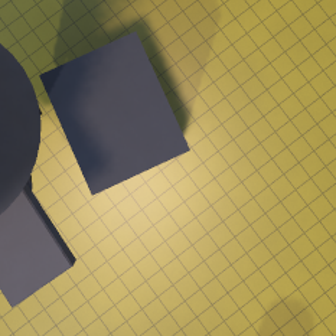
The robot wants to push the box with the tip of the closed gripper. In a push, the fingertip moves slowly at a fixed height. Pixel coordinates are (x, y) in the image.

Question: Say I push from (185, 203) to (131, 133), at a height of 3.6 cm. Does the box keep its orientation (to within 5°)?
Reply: Yes.
